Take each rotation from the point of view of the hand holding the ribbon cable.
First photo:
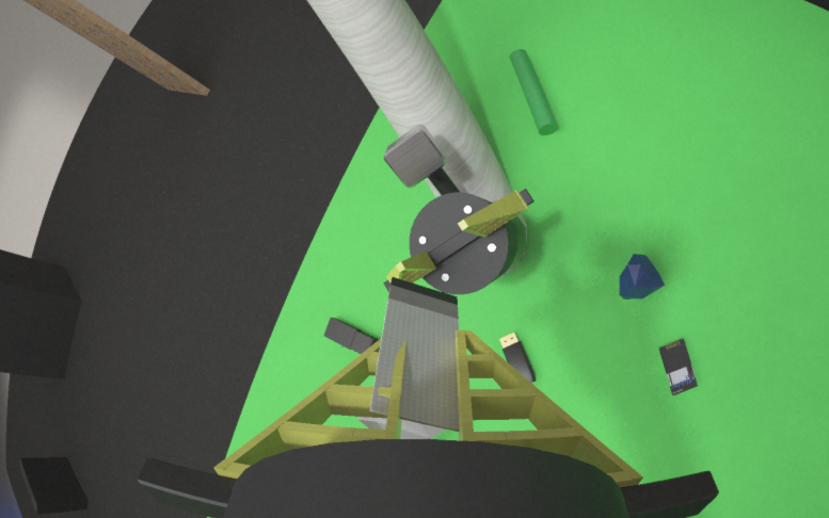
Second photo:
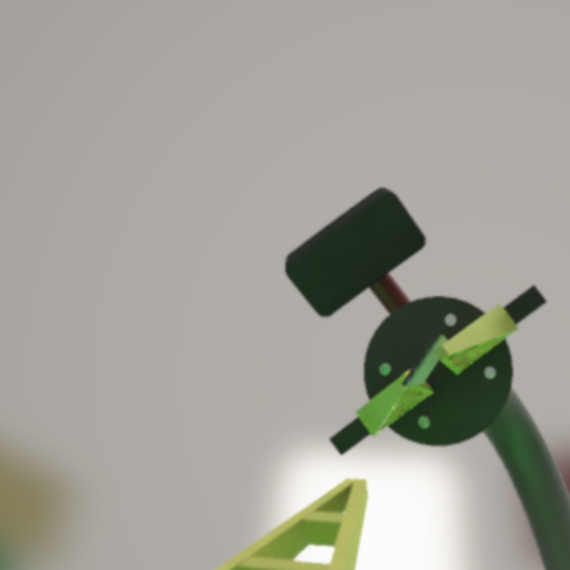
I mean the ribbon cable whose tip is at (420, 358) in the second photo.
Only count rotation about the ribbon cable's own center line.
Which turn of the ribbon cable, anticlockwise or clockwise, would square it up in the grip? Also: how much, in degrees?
Anticlockwise, 19°
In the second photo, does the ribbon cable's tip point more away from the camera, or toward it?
Toward
